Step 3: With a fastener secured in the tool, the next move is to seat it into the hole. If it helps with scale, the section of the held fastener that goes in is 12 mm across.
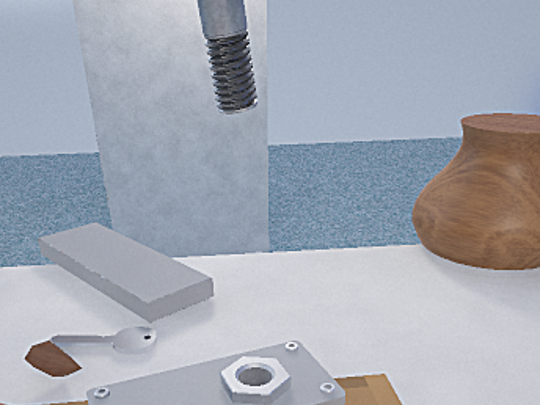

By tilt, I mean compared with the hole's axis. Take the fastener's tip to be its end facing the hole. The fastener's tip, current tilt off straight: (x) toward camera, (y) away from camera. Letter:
y

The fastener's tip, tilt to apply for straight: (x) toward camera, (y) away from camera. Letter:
x

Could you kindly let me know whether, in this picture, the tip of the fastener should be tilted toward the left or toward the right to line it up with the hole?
The tip should be tilted toward the left.

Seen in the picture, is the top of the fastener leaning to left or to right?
left

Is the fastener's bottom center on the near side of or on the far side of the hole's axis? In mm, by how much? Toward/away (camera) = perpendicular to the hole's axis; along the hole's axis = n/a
3.9 mm to the far side

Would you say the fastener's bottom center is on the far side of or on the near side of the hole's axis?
far side
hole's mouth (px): (255, 374)
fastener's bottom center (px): (237, 107)
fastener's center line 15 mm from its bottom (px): (228, 47)
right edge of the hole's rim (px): (272, 373)
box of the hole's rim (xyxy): [238, 364, 272, 384]
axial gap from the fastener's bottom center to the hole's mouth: 89.7 mm
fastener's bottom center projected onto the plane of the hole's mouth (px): (247, 368)
